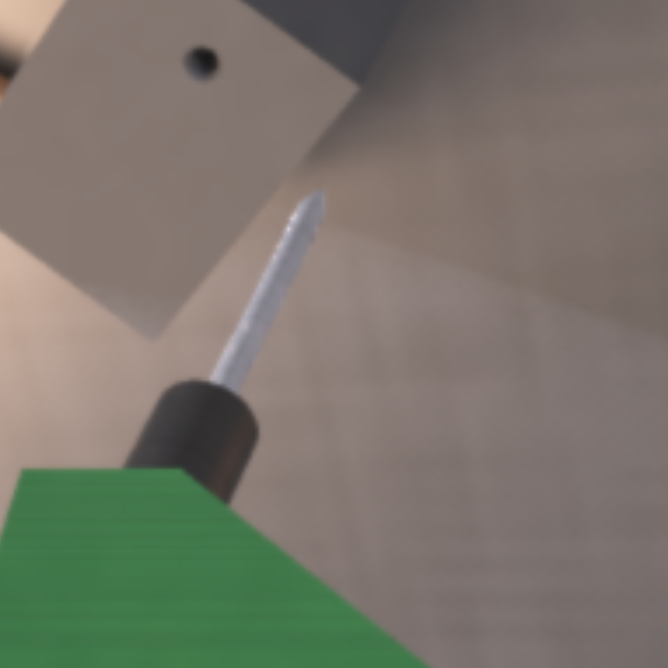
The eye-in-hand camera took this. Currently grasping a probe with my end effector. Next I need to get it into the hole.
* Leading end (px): (322, 189)
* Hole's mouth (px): (202, 63)
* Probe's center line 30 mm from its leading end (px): (205, 426)
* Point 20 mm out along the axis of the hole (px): (129, 164)
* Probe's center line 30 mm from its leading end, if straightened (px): (208, 398)
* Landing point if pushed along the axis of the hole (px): (389, 66)

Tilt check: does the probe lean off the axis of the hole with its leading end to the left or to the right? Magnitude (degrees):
Right, 0.1°

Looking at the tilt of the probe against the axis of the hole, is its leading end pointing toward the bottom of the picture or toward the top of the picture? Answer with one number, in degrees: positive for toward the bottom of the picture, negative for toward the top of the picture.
-4.2

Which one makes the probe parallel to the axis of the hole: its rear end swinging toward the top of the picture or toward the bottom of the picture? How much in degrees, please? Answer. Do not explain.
Up, 4.2°
